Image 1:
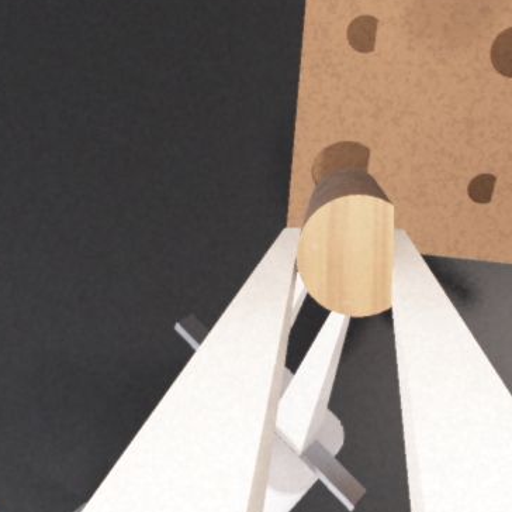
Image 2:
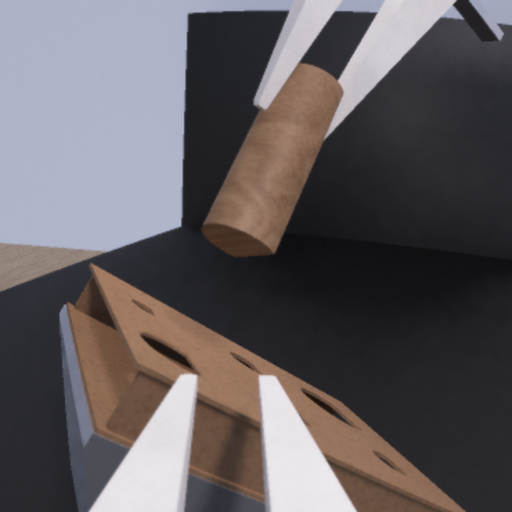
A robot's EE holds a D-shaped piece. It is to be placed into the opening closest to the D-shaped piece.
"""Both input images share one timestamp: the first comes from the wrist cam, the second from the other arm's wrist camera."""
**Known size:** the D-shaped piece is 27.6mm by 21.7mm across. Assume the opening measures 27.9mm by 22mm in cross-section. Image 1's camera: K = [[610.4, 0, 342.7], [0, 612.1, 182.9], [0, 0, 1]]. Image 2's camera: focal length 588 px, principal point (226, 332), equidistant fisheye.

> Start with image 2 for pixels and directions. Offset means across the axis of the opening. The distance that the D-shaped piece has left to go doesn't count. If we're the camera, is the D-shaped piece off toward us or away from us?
away from us
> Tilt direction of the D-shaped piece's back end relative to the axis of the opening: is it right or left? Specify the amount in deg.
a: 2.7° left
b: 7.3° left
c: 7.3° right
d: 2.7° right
b
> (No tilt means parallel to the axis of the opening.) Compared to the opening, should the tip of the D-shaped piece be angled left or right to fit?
Left.
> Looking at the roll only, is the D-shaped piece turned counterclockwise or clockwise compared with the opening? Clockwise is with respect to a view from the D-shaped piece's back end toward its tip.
counterclockwise
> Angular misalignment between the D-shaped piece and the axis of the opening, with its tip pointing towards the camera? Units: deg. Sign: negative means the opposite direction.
+17.9
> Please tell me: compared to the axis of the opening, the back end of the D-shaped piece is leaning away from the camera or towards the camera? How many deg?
17.9° away
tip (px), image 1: (349, 208)
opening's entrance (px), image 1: (347, 173)
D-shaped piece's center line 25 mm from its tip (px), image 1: (351, 221)
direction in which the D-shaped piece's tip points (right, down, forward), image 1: [-0.02, -0.10, 0.99]
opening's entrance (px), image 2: (176, 354)
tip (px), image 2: (238, 244)
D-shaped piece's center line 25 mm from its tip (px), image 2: (265, 184)
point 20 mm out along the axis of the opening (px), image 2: (207, 304)
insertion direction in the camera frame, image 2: [-0.53, 0.84, 0.11]
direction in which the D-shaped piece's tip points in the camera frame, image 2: [-0.40, 0.90, -0.19]
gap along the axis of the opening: 42.8 mm
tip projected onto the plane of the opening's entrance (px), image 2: (172, 348)
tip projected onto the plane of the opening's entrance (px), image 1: (350, 160)
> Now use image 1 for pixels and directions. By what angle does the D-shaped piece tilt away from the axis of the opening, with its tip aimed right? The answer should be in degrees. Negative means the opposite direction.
-1.7
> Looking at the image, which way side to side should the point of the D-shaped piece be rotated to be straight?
Right
